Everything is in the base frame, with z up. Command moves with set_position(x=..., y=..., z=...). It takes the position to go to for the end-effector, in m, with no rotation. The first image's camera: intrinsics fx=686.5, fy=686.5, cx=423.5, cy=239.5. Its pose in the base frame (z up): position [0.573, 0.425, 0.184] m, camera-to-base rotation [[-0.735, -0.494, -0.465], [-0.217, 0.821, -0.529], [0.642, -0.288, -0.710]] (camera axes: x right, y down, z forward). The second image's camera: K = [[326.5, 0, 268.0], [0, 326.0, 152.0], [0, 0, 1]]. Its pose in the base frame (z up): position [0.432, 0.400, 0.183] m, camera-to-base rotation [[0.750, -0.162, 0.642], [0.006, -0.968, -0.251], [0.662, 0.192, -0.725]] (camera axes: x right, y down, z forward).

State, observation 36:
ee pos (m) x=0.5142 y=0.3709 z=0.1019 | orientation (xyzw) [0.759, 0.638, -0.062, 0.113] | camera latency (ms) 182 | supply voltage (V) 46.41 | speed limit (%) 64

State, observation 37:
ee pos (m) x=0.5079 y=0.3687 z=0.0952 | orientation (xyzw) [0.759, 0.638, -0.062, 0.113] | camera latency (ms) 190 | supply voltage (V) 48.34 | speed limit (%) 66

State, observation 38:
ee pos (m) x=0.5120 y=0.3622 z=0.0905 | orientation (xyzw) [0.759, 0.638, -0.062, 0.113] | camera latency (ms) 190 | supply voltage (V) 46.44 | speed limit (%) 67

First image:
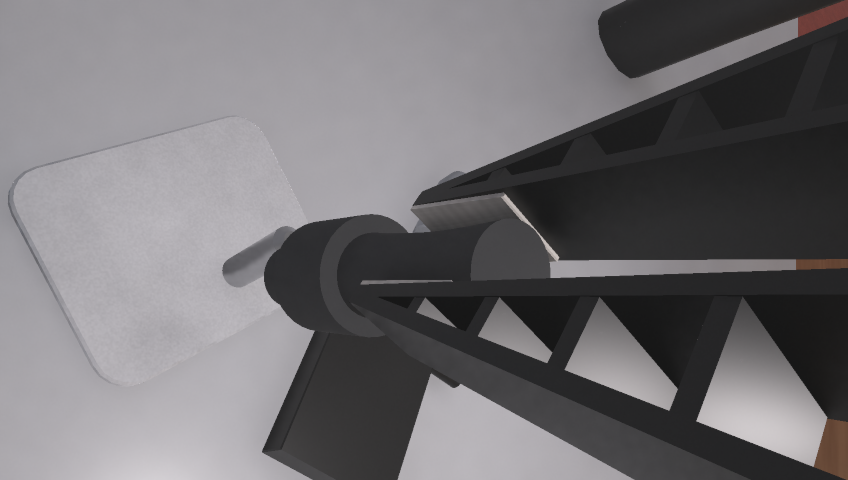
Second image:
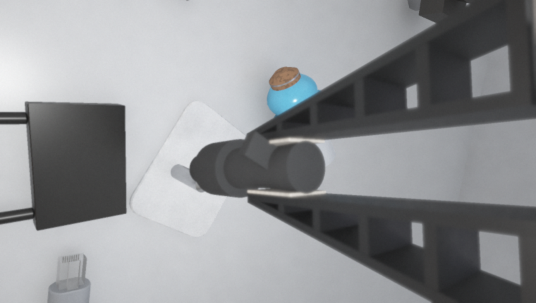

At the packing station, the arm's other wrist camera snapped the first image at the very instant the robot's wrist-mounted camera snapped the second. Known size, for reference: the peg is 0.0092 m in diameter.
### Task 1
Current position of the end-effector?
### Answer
x=0.5120 y=0.3622 z=0.0905

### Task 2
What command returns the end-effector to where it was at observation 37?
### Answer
set_position(x=0.5079, y=0.3687, z=0.0952)
